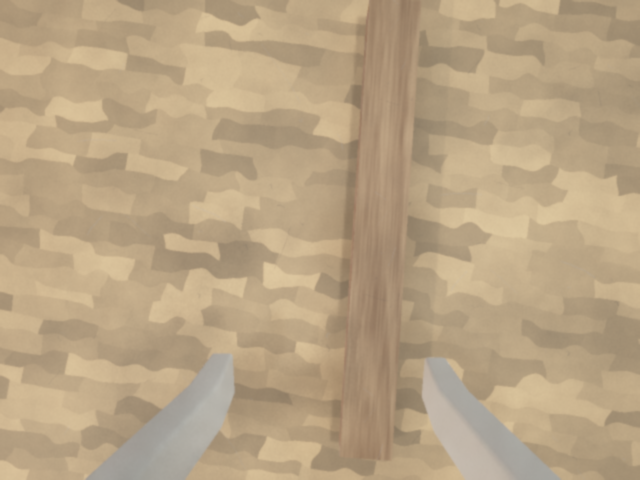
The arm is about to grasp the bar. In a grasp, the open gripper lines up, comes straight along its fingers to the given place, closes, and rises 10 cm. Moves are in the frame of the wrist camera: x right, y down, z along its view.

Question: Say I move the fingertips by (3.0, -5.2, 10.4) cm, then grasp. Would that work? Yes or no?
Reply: Yes

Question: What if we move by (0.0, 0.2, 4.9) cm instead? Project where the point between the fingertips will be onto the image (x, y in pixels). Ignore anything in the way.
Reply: (325, 344)

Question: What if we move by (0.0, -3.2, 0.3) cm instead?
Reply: (327, 278)

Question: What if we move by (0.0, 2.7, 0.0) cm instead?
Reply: (327, 460)

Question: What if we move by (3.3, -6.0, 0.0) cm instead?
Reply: (430, 193)

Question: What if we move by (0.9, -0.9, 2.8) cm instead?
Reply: (349, 330)

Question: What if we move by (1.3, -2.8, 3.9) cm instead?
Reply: (356, 280)

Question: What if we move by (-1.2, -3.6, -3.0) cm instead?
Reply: (281, 272)

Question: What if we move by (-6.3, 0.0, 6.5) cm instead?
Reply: (195, 332)
